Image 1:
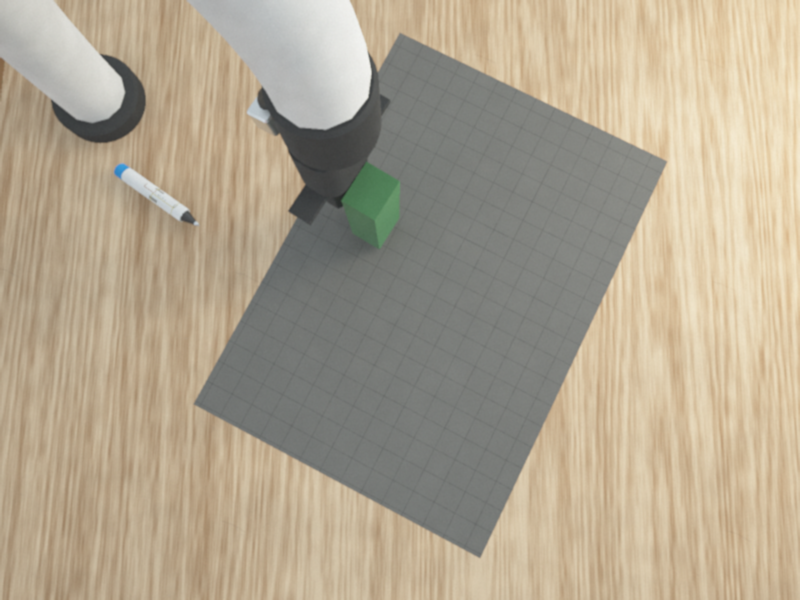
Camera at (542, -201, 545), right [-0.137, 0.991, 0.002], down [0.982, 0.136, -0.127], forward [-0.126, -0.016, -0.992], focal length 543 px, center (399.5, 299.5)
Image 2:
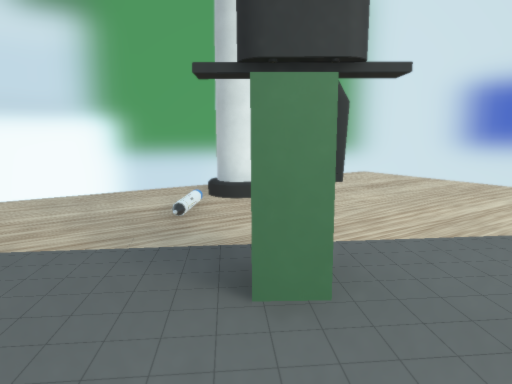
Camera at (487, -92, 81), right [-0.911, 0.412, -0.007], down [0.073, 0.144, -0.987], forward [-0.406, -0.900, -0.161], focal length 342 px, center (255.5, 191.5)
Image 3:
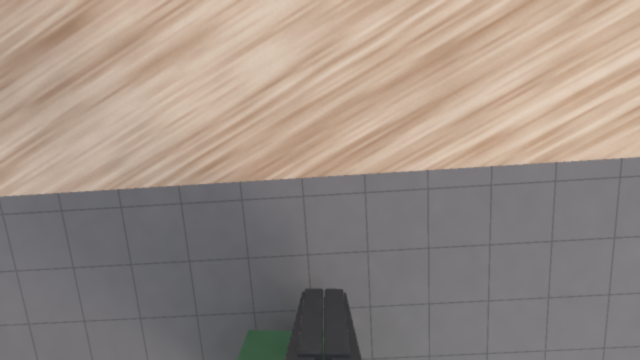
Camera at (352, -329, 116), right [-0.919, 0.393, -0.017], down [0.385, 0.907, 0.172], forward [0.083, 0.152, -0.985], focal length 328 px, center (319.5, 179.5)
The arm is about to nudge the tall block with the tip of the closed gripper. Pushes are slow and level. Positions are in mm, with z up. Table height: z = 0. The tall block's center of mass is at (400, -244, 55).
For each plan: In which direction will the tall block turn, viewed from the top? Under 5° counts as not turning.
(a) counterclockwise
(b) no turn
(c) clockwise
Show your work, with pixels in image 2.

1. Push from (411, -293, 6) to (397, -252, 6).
Center of mass: (289, 187)
Path: (237, 252) to (286, 270)
Looking along the push, its line passes 5 mm left of the center of mass.
The fingertip meets that side 42° from head-on, so it slides along it, and the force ends up near the center of mass.
Answer: b
